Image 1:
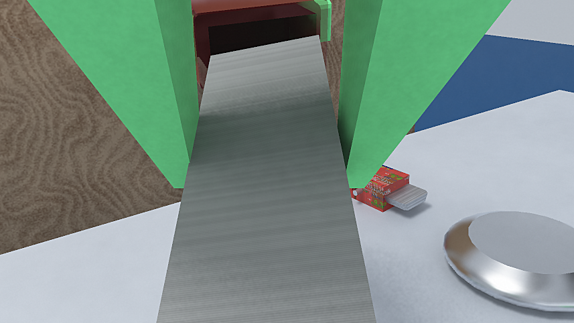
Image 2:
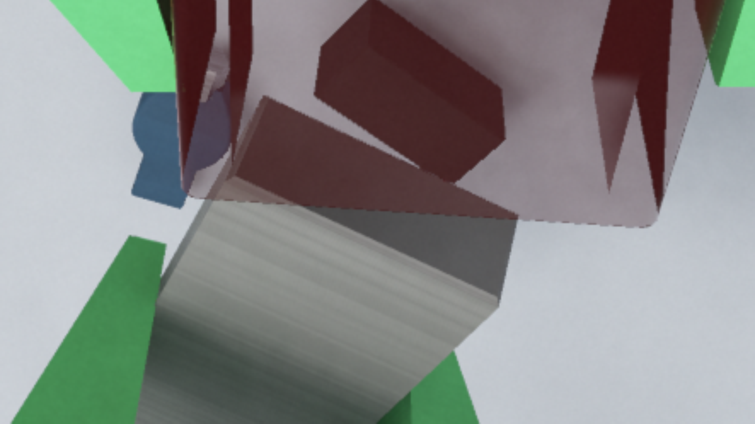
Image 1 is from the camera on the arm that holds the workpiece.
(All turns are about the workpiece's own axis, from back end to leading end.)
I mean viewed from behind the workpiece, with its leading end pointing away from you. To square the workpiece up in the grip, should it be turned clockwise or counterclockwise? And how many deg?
clockwise, 11°
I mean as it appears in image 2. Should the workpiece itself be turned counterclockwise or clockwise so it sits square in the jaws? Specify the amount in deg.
counterclockwise, 11°
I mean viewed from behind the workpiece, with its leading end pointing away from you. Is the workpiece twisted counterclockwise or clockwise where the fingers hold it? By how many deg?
counterclockwise, 11°
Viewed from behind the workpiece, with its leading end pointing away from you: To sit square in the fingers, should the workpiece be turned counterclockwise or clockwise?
clockwise
